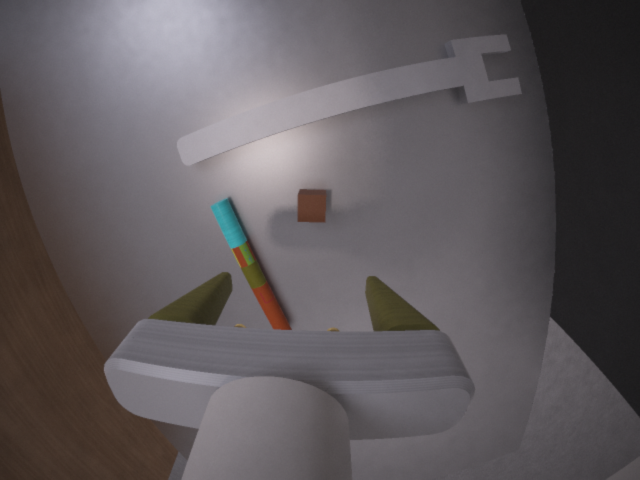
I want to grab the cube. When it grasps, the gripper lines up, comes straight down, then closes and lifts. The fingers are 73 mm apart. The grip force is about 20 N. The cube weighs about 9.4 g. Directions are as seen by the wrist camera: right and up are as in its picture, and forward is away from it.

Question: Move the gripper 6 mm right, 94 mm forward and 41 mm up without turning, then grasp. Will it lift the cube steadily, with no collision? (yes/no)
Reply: yes

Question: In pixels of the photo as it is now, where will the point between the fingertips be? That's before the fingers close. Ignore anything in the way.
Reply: (312, 219)

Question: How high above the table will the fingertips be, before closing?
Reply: 7 mm

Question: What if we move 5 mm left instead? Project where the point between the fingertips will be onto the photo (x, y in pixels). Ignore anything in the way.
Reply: (287, 284)

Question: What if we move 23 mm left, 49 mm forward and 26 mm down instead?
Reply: (270, 310)
